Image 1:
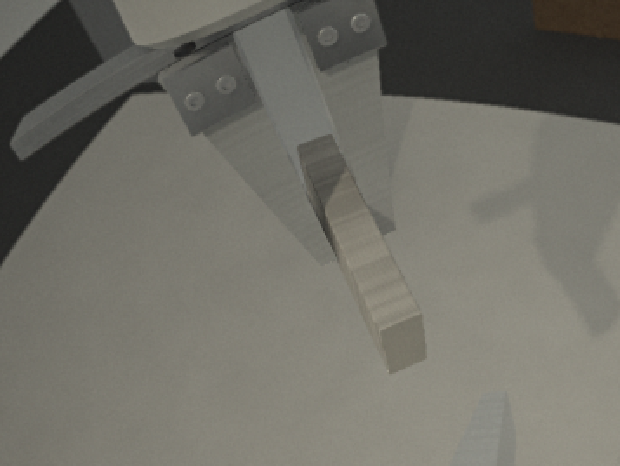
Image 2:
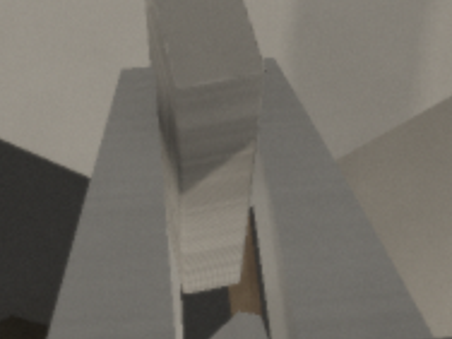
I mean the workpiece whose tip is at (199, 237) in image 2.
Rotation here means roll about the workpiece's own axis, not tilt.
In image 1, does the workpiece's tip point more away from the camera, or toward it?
toward

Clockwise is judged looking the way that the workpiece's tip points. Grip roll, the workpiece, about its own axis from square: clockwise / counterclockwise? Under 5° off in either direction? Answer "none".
counterclockwise

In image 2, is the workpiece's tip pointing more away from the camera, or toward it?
away

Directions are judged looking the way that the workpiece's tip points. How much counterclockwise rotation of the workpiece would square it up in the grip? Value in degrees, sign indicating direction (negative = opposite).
-8.0
